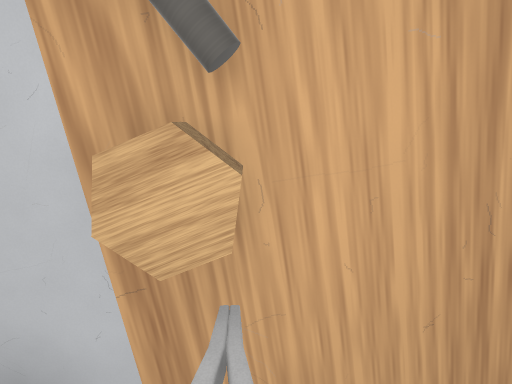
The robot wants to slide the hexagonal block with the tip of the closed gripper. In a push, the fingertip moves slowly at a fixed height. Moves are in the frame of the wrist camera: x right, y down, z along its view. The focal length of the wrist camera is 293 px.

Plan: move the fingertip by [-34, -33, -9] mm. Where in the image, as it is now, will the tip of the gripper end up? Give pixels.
[147, 248]

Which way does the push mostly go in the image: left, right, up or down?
left

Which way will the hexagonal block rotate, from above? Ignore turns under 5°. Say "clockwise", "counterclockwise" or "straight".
clockwise
